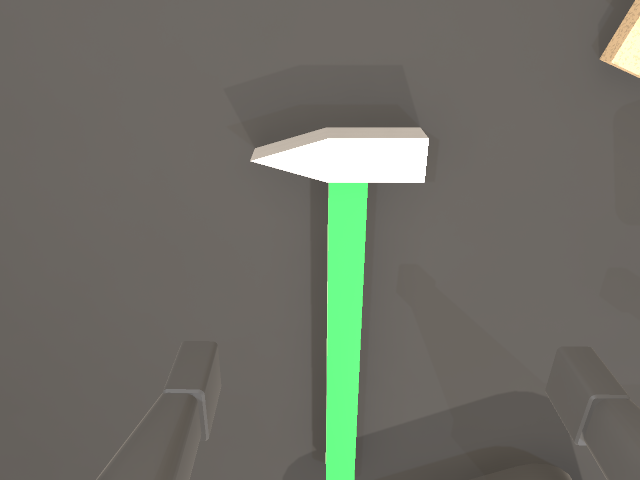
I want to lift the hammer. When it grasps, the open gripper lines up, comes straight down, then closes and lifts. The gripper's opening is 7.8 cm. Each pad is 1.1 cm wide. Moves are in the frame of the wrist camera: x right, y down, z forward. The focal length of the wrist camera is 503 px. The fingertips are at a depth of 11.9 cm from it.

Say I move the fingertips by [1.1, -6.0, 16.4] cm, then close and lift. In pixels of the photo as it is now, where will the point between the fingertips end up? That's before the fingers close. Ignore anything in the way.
[366, 187]

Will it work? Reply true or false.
true
